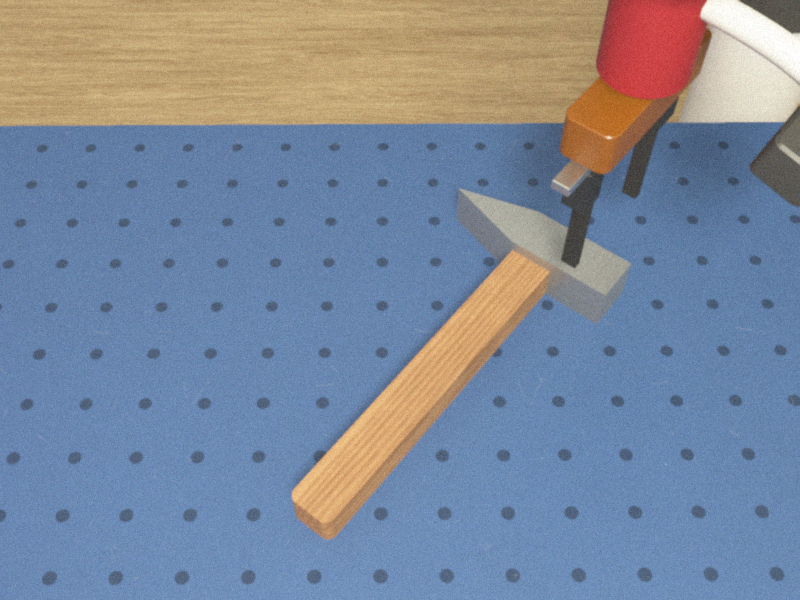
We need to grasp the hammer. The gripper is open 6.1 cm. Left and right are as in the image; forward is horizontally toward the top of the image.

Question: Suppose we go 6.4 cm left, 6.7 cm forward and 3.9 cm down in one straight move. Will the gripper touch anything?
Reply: No.
